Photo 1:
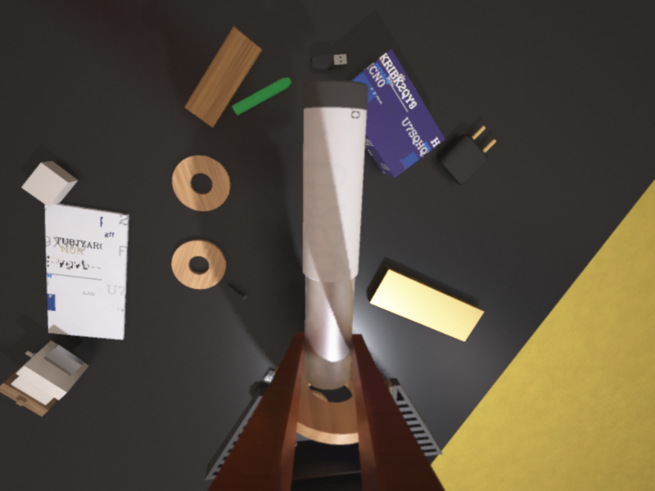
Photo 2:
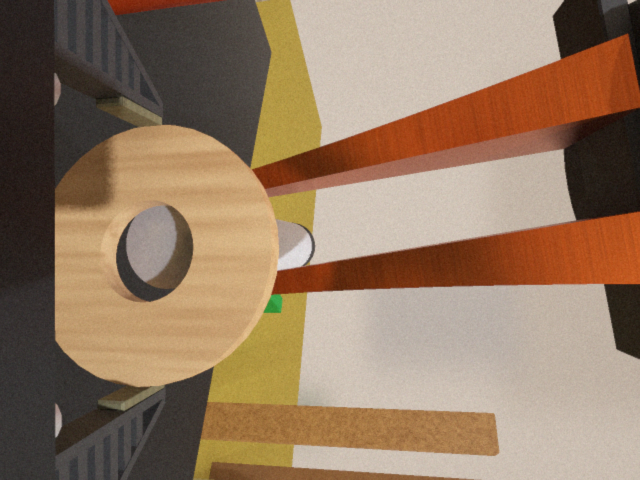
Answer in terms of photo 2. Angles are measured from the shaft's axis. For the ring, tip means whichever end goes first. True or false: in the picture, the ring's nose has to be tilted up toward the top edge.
True
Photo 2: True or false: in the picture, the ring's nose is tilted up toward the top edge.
False
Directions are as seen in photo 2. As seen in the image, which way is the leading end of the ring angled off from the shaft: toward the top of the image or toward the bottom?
bottom
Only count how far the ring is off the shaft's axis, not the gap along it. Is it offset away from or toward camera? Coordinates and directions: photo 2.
Toward
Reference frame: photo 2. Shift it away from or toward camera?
Away
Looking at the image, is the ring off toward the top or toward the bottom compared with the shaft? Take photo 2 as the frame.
It's off toward the bottom of the image.
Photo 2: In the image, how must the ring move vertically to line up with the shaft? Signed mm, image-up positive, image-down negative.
+2 mm
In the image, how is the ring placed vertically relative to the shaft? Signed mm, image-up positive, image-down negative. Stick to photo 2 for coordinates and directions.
-2 mm
